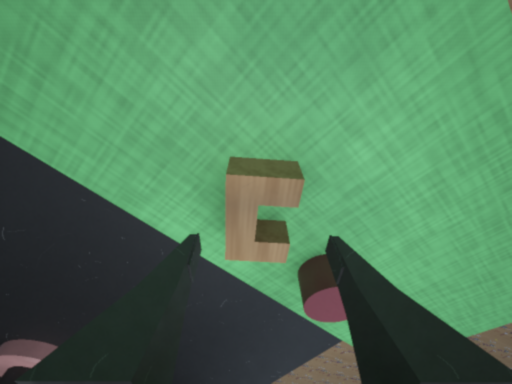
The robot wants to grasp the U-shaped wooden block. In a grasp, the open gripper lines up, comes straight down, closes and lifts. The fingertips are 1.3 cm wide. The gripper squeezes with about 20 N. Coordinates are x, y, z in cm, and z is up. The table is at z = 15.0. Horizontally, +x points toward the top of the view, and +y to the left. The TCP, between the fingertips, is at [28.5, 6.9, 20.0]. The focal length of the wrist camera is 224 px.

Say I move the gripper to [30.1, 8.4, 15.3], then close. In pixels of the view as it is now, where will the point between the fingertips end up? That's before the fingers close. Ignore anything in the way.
[240, 174]

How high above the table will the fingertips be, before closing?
0.3 cm

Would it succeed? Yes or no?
No

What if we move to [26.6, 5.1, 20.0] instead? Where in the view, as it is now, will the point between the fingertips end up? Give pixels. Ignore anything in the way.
[293, 265]

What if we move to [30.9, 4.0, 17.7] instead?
[314, 182]
